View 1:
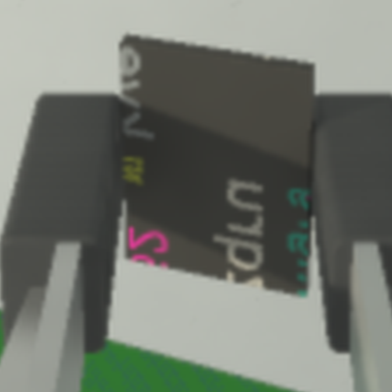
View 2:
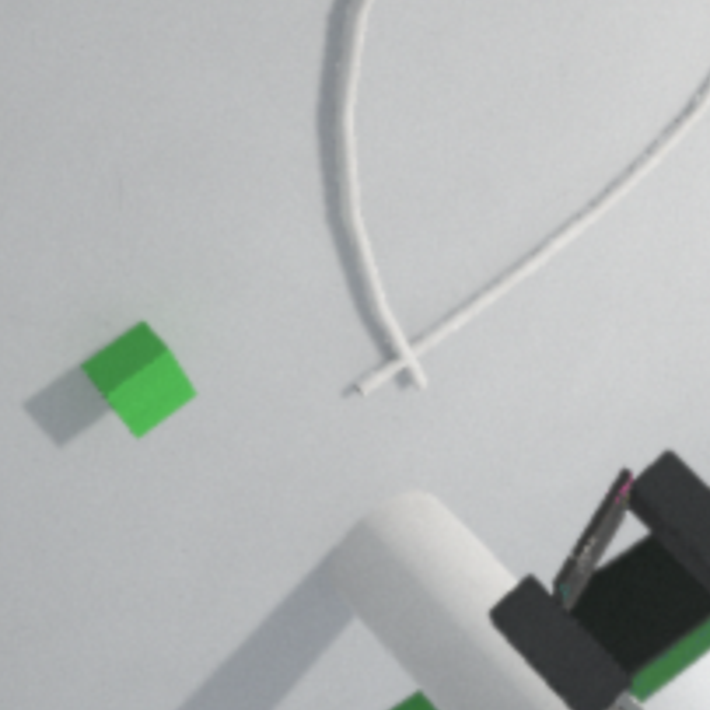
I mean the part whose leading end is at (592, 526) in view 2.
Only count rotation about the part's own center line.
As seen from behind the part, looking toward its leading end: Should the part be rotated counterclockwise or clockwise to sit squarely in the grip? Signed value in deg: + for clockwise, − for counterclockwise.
-16
